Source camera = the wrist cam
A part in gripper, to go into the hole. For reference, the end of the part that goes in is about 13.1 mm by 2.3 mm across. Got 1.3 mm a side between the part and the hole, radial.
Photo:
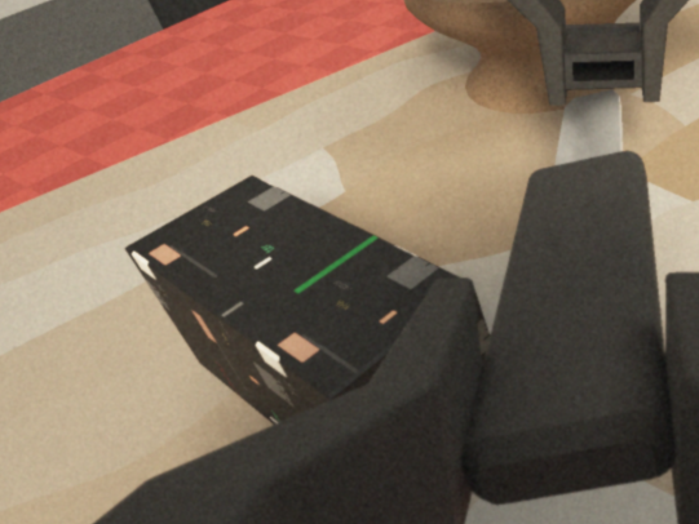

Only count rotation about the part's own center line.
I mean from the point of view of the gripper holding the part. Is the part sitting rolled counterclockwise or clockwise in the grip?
counterclockwise
